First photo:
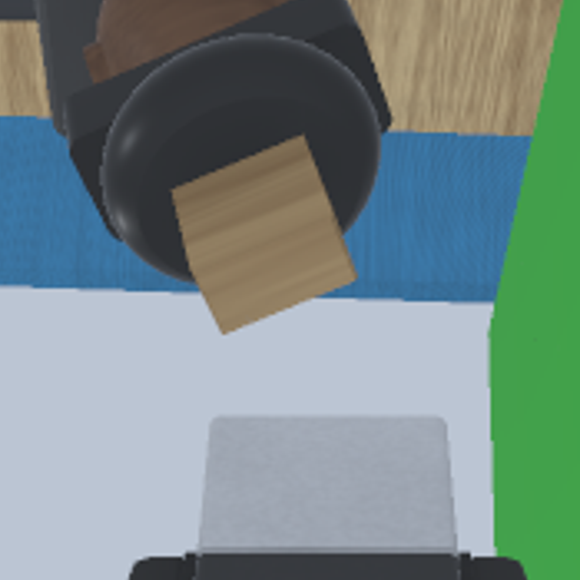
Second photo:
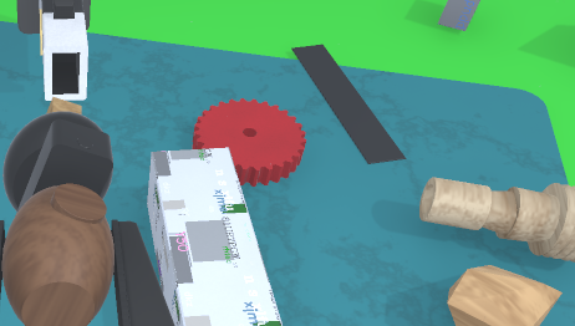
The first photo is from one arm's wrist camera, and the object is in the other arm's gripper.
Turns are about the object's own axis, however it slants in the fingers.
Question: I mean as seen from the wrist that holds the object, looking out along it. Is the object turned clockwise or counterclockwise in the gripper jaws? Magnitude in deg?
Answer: 20° clockwise
